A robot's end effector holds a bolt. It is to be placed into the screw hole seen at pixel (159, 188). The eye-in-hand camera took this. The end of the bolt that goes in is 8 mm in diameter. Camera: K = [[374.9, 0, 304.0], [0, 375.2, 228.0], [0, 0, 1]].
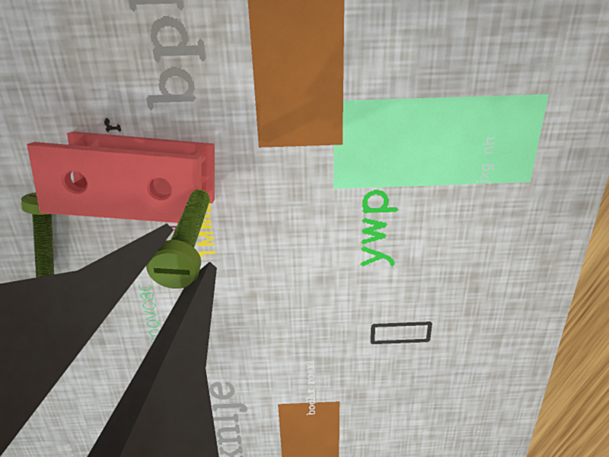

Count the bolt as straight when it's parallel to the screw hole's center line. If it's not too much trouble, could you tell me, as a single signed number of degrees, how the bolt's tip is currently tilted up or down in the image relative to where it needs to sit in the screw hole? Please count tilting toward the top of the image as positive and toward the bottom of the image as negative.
+11°
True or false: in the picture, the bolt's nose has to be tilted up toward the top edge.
False
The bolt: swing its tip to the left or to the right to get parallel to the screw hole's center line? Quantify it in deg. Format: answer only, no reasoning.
Right, 1°
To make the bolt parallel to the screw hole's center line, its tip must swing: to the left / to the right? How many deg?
Right, 1°
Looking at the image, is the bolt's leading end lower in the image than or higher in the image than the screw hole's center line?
Lower
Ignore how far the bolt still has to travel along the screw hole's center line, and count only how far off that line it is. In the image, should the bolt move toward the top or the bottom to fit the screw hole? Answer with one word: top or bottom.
top
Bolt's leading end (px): (200, 197)
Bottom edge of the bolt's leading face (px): (201, 206)
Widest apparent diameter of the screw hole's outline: 22 px
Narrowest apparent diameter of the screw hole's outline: 19 px
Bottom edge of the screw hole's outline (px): (161, 198)
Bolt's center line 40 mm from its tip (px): (176, 260)
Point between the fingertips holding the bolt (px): (182, 254)
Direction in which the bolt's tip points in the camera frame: [-0.04, -0.55, 0.83]
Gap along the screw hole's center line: 0.0030 m
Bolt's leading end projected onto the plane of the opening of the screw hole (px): (202, 195)
